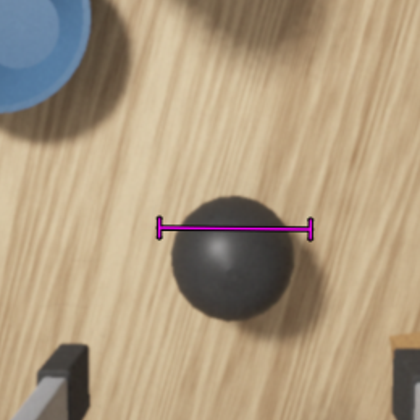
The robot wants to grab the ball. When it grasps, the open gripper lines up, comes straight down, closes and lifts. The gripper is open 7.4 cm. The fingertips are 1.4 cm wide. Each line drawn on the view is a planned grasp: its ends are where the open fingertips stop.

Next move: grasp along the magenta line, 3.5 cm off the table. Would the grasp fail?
No.
